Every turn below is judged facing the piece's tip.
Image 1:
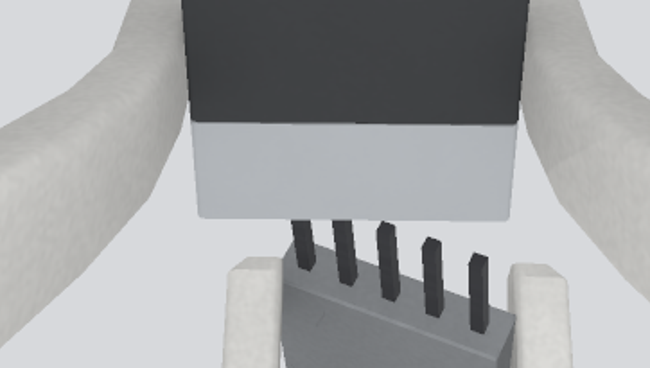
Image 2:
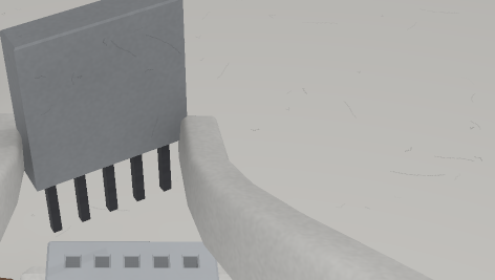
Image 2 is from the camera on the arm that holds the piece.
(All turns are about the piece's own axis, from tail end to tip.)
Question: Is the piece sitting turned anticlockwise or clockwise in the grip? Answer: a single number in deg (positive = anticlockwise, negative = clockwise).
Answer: -25.0
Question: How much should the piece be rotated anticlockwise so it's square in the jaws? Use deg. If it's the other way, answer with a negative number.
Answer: 25.0
